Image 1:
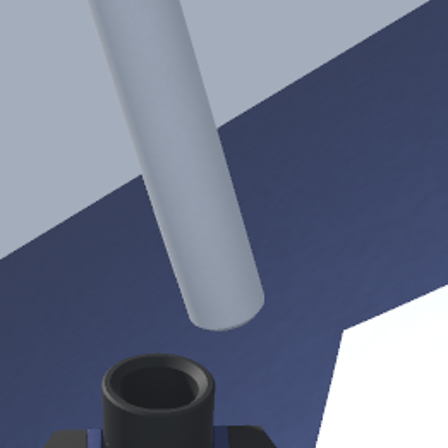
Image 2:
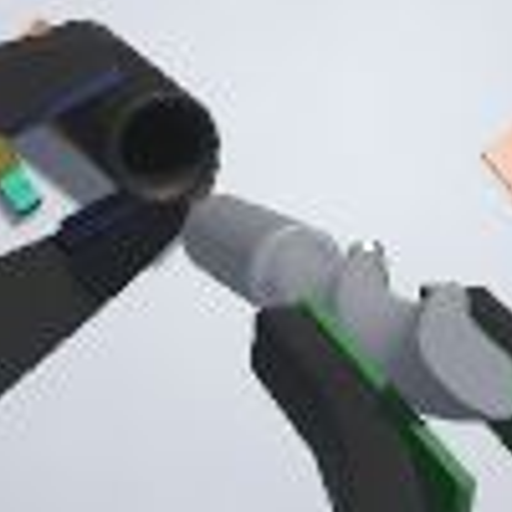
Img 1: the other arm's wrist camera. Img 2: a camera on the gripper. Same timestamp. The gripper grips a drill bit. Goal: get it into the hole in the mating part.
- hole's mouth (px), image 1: (158, 381)
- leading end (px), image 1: (228, 312)
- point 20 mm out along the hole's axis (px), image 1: (160, 261)
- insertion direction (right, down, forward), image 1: [-0.04, 0.95, 0.30]
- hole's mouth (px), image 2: (163, 150)
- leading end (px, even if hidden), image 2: (220, 234)
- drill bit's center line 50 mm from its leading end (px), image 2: (296, 274)
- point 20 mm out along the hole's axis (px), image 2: (210, 194)
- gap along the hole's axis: 11.9 mm
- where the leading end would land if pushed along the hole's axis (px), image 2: (192, 206)
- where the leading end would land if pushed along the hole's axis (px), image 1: (224, 381)

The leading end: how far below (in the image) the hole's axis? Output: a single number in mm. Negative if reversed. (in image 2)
8.5

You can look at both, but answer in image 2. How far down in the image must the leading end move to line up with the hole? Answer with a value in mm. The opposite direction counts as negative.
-8.5

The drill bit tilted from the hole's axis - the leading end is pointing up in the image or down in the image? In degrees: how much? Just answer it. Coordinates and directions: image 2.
down, 14 deg

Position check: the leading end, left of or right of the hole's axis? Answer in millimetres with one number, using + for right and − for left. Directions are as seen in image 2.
5.0

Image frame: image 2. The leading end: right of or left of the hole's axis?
right

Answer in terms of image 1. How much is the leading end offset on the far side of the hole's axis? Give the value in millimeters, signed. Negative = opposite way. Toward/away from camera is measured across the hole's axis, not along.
0.7
